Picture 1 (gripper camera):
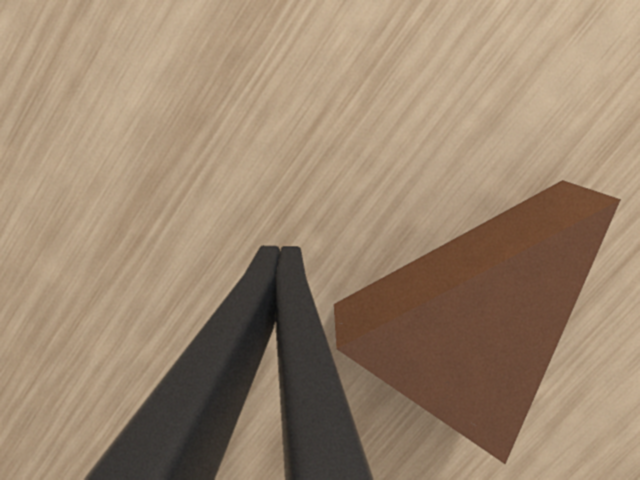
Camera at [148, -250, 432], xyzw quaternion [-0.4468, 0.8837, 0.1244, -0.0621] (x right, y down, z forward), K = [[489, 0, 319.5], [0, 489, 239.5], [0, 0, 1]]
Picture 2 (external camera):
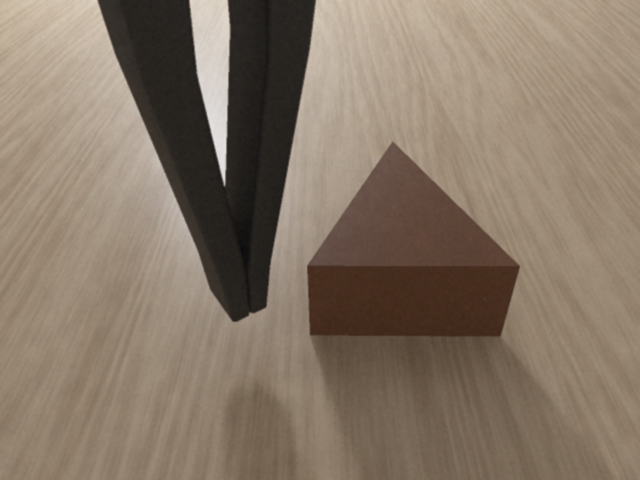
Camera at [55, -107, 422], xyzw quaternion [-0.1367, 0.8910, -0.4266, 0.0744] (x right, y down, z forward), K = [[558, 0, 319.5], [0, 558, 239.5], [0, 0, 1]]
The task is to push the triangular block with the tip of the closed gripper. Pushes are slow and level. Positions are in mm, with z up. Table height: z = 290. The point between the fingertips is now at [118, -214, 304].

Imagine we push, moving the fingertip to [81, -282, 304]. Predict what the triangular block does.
It slides, and turns clockwise by about 20° (seen from above).

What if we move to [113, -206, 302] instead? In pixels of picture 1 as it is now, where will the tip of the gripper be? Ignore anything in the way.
[268, 297]
